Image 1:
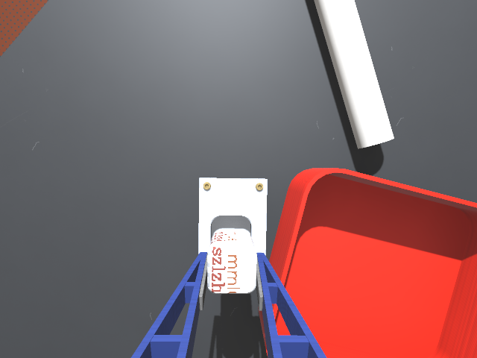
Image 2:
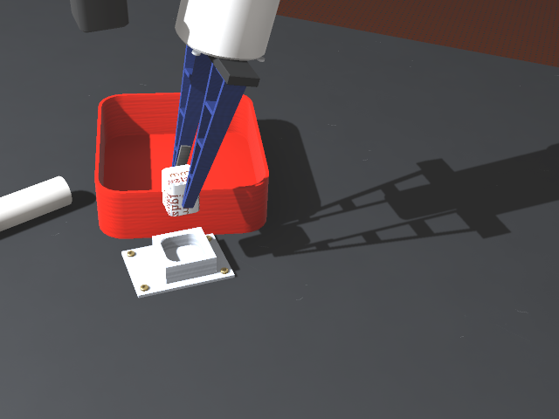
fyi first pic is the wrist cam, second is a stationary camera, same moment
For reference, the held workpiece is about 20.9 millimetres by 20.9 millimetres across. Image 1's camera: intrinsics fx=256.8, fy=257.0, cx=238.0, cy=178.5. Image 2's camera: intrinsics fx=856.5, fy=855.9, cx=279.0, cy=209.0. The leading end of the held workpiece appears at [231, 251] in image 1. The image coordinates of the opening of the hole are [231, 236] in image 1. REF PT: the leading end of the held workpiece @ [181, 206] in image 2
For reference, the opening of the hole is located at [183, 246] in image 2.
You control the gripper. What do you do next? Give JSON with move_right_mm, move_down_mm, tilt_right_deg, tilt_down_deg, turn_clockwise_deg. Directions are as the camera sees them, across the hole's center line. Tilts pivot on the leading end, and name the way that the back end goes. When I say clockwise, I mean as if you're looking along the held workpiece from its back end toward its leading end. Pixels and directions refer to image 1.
{"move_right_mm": -0.3, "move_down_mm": 1.3, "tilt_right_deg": -1, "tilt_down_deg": 0, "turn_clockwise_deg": 0}
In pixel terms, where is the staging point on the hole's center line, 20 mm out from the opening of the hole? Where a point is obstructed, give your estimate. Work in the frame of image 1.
[230, 246]
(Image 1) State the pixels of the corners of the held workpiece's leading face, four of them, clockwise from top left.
[213, 233], [250, 233], [249, 269], [212, 269]
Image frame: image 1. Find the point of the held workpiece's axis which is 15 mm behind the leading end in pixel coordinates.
[231, 261]
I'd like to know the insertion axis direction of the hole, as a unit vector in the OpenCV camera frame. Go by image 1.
[-0.03, -0.04, 1.00]
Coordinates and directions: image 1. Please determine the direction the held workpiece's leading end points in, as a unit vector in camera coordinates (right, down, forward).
[-0.04, -0.04, 1.00]
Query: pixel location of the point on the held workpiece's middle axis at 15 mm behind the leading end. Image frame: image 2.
[180, 187]
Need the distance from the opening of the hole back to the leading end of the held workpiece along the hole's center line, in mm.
34
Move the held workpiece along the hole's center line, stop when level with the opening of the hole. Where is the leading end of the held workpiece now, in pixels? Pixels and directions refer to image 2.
[181, 246]
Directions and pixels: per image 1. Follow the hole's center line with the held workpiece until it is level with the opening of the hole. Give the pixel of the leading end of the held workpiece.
[231, 234]
